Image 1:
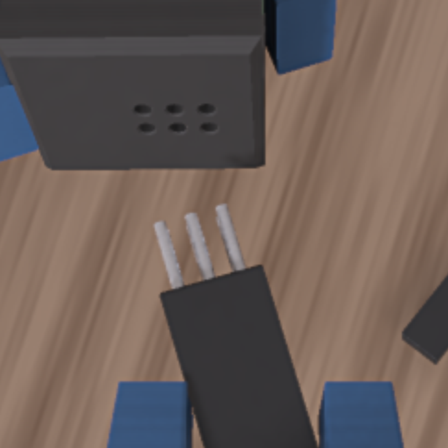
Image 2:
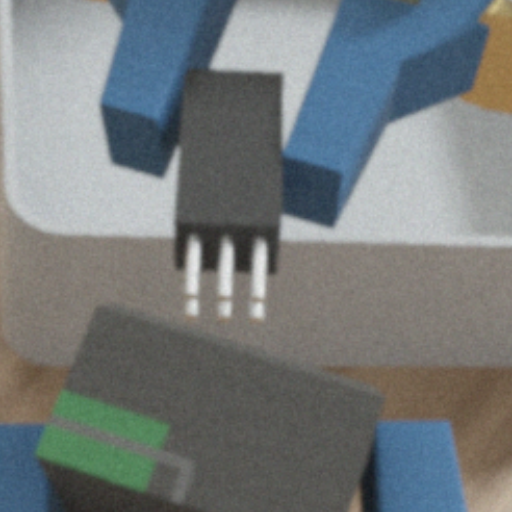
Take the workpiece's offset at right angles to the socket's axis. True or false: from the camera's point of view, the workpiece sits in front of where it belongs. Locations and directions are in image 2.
False

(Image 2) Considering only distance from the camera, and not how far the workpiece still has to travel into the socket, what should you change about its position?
Move it closer to the camera

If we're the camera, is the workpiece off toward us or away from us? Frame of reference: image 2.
away from us

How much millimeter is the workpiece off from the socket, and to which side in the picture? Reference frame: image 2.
0.8 mm to the left

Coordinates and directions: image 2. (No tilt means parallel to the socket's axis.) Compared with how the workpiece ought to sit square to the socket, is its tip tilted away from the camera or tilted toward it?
Toward it

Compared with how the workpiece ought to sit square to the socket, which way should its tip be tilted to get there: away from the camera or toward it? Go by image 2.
Away from the camera

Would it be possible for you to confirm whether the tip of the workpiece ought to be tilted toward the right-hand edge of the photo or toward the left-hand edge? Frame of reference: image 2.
It ought to be tilted toward the left-hand edge.

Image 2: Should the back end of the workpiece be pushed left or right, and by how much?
Right, 14°
